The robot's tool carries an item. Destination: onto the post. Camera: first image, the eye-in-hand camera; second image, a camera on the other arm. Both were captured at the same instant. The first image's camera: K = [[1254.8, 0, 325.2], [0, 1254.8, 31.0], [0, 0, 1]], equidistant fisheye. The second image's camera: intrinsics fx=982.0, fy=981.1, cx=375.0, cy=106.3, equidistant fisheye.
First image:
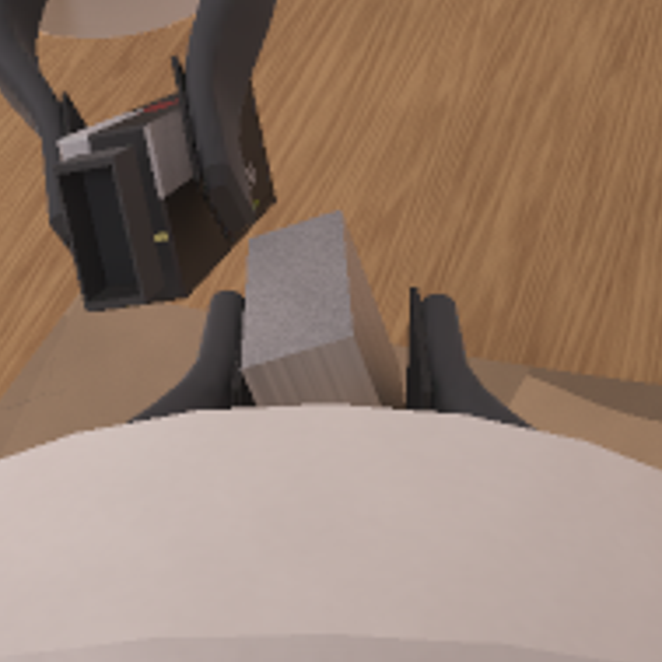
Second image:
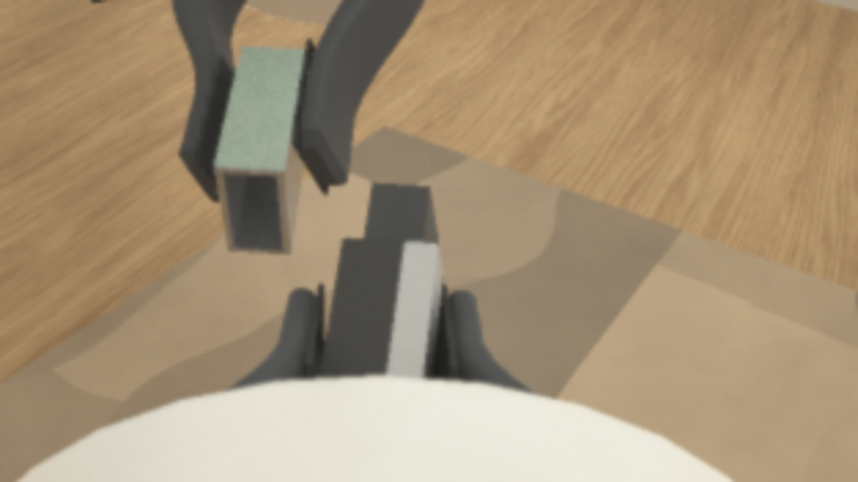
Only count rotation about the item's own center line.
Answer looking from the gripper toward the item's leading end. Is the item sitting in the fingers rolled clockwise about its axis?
no

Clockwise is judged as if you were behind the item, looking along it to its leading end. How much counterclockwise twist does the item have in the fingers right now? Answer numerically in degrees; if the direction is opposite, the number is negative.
20

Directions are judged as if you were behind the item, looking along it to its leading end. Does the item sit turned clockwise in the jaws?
no

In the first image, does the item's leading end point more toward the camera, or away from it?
away
